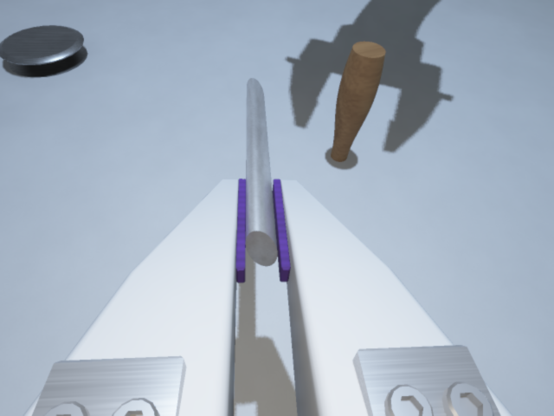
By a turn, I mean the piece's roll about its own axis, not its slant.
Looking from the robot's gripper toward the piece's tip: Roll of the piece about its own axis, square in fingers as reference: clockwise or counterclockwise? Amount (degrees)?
Counterclockwise, 16 degrees
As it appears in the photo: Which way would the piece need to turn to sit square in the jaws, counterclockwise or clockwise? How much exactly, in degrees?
Clockwise, 16 degrees
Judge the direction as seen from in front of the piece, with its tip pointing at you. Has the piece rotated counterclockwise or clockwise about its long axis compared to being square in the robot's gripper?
Clockwise
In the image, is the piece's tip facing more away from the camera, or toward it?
Away
